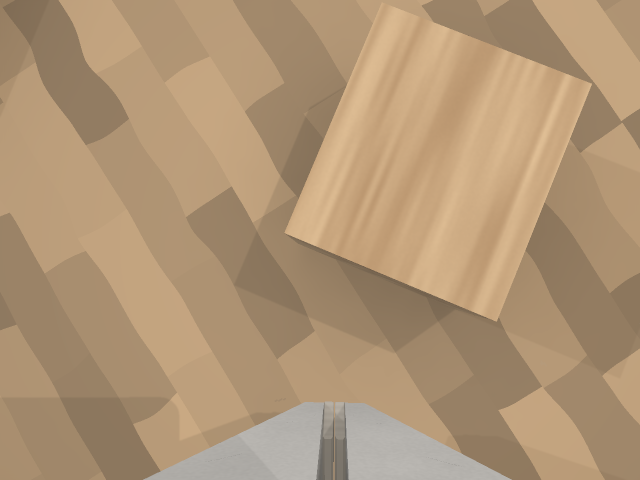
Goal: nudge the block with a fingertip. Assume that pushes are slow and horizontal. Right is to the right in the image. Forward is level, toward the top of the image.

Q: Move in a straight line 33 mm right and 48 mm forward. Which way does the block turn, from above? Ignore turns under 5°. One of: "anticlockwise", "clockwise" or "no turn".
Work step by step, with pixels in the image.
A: The push goes from [334, 425] to [476, 214].
In the image, it goes mostly up.
The center of mass is at [423, 175]. Projected to the push's height, it's at [431, 165].
The push's line passes right of the center of mass.
Pushing up, right of the center of mass, turns it counterclockwise.
Answer: anticlockwise
